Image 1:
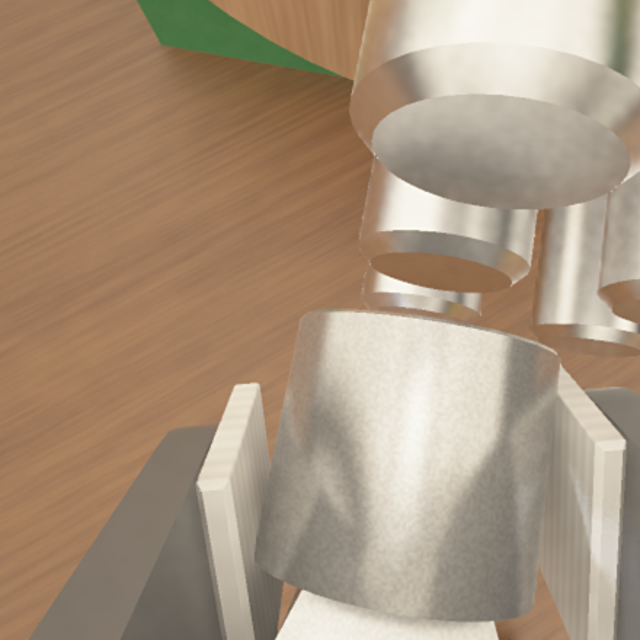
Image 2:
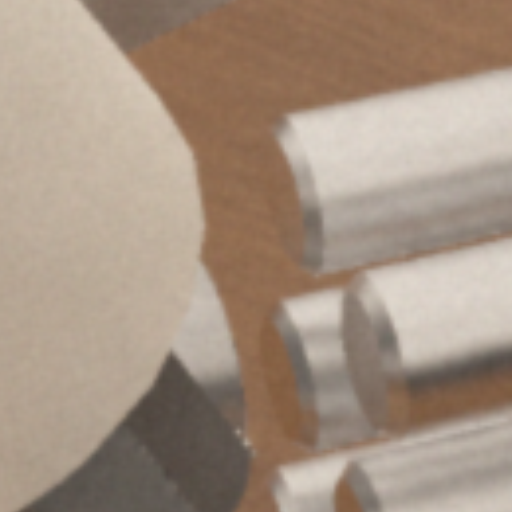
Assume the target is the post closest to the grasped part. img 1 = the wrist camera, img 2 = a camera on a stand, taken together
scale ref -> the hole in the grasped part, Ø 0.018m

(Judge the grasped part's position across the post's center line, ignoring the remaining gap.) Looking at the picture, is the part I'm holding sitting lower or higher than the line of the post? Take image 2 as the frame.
higher

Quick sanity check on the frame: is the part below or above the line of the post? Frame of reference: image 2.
Above

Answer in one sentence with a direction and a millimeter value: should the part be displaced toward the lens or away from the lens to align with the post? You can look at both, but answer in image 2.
It should be displaced 3.4 mm away from the lens.

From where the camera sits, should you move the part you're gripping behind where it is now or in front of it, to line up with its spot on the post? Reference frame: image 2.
Behind
